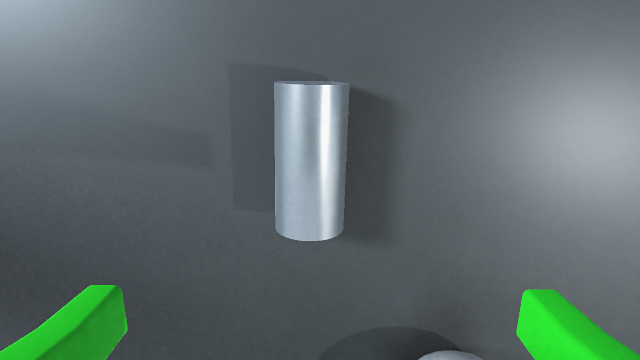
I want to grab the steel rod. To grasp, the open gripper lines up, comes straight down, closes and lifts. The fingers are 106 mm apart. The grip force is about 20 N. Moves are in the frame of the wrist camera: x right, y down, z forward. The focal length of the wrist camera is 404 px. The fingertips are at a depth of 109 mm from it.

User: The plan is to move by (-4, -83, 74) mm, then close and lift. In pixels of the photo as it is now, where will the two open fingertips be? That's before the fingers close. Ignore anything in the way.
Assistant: (194, 73) and (429, 75)

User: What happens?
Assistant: It slips out of the fingers as they lift.
